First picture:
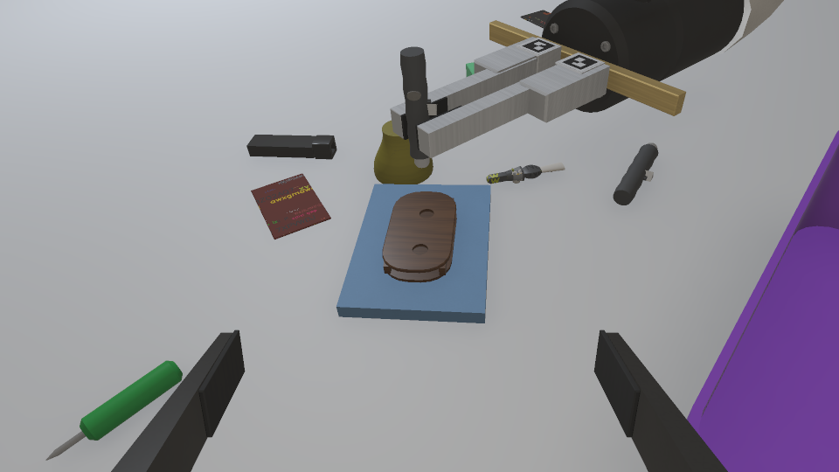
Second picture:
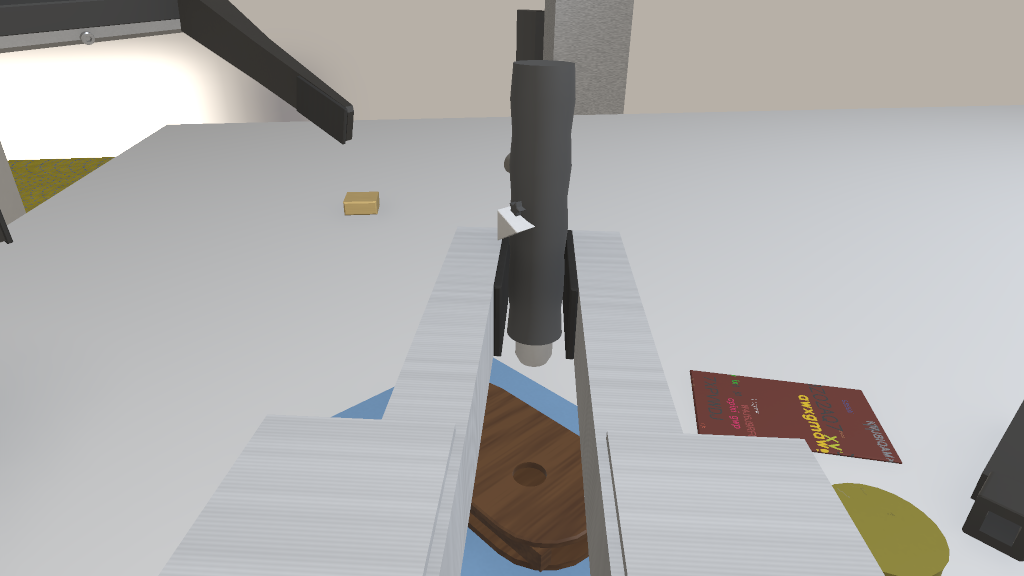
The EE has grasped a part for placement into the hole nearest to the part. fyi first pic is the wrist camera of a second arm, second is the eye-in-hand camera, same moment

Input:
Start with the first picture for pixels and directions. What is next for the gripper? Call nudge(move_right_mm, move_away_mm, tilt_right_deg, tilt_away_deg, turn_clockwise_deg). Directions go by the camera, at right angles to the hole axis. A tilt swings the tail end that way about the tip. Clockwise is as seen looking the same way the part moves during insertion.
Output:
nudge(-0.1, 0.1, 0, 0, 0)
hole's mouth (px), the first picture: [426, 213]
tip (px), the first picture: [422, 164]
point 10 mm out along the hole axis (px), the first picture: [425, 197]
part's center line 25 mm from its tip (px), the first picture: [418, 117]
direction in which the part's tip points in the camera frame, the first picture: [0.08, 0.75, 0.66]
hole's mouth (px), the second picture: [529, 474]
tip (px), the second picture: [533, 358]
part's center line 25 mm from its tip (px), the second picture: [537, 240]
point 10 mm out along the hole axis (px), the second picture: [530, 438]
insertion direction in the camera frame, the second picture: [-0.02, 0.90, 0.44]
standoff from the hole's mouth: 30 mm
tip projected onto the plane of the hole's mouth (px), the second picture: [529, 474]
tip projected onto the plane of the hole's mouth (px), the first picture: [426, 213]
